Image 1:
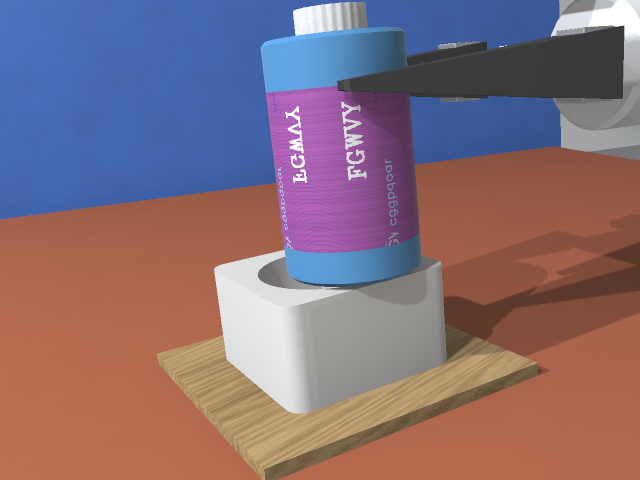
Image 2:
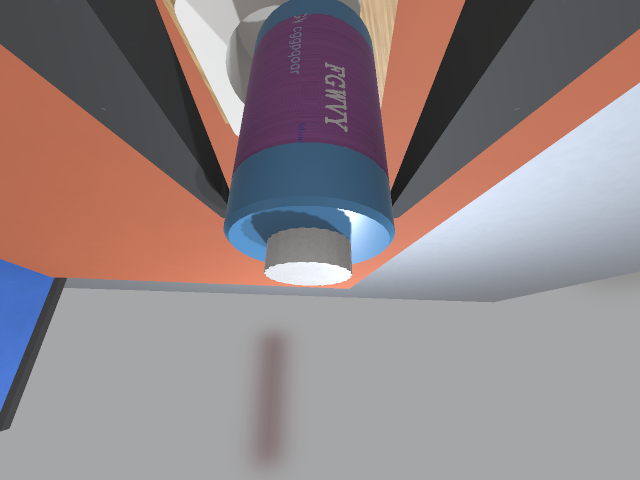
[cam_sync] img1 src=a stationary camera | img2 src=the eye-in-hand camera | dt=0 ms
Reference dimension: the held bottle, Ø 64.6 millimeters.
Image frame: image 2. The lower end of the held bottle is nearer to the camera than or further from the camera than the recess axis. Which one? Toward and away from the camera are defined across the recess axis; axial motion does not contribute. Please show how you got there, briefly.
Image 2: leading end at (313,65), recess at (287,77)
Image 1: leading end at (354,267), recess at (327,266)
Let g be the gap along the axis, d the offset away from image 2's camera, and s the offset to the right in image 2
s ≈ 14.6 mm
In image 2 it looks -7.1 mm out along the axis: 0.58 g + 0.82 d - 0.06 s = -7.1
In image 1 it looks -1.8 mm out along the axis: 0.96 g - 0.09 d - 0.27 s = -1.8
Solving: g = 1.4 mm, d = -8.6 mm
So: Nearer
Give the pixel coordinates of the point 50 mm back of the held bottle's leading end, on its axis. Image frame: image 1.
(344,164)
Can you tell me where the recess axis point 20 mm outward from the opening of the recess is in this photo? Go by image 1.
(323,227)
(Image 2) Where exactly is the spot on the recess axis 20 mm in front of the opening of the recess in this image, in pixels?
(286,101)
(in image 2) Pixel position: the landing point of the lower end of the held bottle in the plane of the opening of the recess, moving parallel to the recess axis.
(313,63)
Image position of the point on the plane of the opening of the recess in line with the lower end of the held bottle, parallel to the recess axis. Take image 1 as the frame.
(354,270)
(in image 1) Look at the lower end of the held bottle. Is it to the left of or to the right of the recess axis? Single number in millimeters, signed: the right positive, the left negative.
13.0
